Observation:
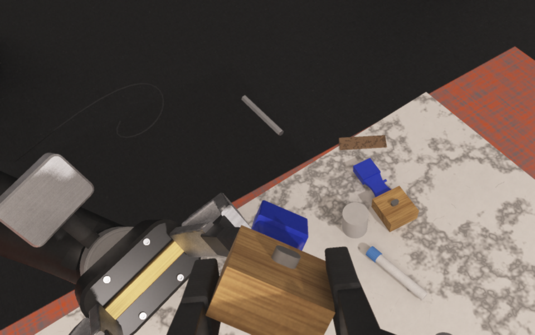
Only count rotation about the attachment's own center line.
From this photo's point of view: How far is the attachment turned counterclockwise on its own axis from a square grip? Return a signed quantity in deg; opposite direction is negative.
-29

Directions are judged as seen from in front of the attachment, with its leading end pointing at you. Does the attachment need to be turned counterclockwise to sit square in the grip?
no
